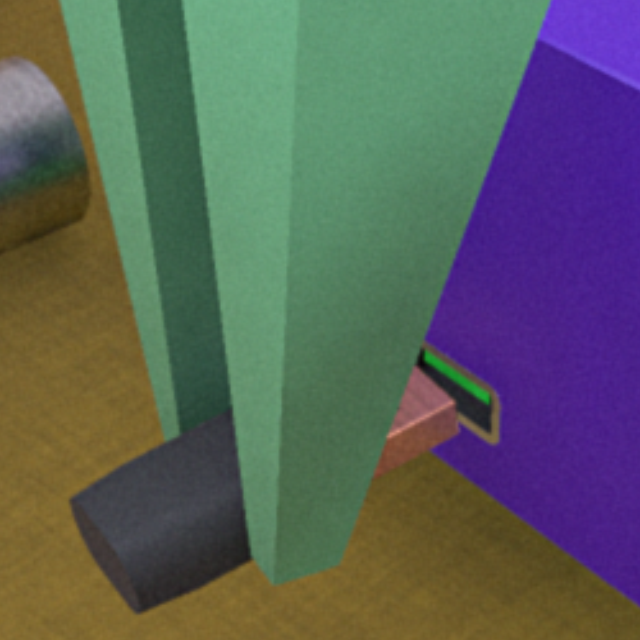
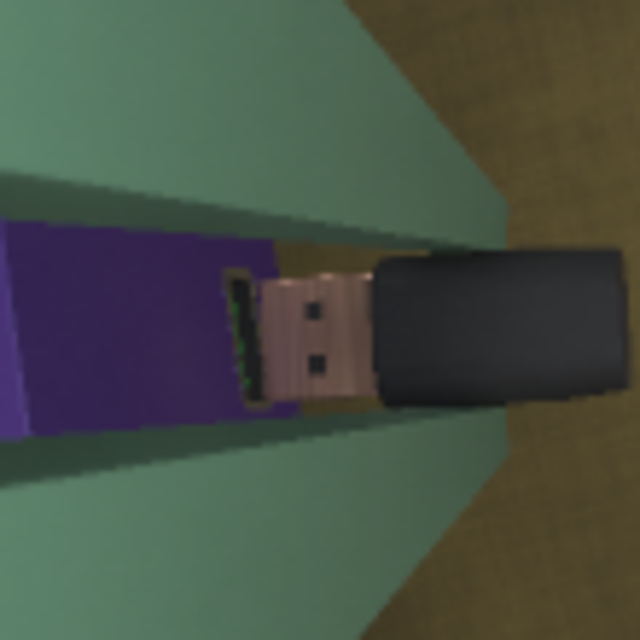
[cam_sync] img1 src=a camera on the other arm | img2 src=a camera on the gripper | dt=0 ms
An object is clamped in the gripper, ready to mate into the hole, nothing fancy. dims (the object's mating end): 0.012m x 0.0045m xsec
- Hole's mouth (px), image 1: (450, 386)
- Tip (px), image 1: (424, 386)
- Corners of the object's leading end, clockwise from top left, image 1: (389, 340), (455, 400), (460, 434), (394, 373)
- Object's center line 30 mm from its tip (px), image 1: (162, 524)
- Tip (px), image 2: (268, 341)
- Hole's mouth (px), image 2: (247, 339)
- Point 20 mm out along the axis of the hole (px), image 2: (427, 301)
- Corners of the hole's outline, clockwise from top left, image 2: (227, 277), (249, 279), (267, 400), (246, 400)
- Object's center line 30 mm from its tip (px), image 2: (560, 323)
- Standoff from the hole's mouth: 3 mm
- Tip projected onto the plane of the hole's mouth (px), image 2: (244, 346)
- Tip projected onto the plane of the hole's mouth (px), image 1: (445, 375)
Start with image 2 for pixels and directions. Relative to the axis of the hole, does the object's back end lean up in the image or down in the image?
Down
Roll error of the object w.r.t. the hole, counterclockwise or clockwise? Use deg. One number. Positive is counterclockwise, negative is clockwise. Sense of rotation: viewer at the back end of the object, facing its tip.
1
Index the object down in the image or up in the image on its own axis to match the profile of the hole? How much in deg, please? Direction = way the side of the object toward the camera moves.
Up, 1 deg
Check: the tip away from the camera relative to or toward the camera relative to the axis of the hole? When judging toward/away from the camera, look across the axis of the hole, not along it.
Toward
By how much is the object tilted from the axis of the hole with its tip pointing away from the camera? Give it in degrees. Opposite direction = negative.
-6
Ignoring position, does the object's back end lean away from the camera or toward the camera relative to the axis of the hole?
Away
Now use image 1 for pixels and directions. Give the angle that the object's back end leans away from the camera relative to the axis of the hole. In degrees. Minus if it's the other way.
10
